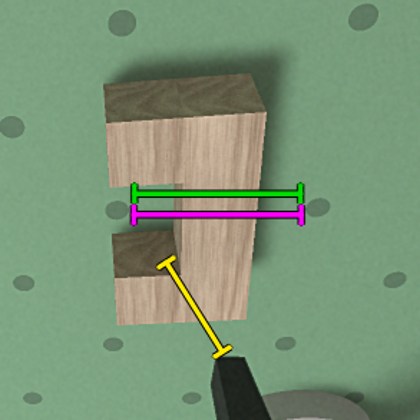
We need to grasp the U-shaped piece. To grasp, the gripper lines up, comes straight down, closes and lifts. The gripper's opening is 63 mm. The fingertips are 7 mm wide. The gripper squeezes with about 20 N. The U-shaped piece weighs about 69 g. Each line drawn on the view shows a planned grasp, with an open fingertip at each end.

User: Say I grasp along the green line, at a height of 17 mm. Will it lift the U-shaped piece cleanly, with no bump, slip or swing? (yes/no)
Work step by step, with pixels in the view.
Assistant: Open fingertips: (134, 193) and (300, 193)
Way in: clear.
The fingers overlap it by 11 mm from their tips.
Width at the pads: 27 mm
Once gripped, the pads press on it head-on.
Weight: about 69 g
Center of mass: (188, 207), 13 mm horizontally from the middle of where it's gripped
The pads can hold that.
Answer: yes
